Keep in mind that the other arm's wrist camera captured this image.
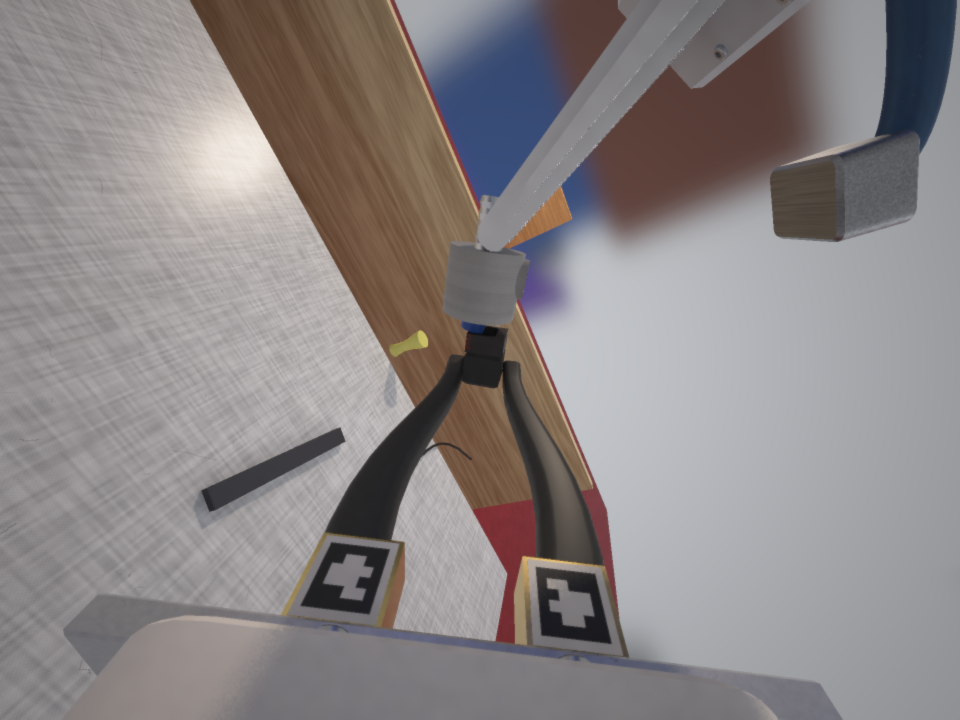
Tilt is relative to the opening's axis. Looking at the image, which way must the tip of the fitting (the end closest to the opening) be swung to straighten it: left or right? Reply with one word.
right
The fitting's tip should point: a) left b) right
b
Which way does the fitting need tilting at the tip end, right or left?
Right
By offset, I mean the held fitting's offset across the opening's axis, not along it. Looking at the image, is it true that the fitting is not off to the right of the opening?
Yes
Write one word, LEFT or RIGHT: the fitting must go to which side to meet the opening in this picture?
RIGHT
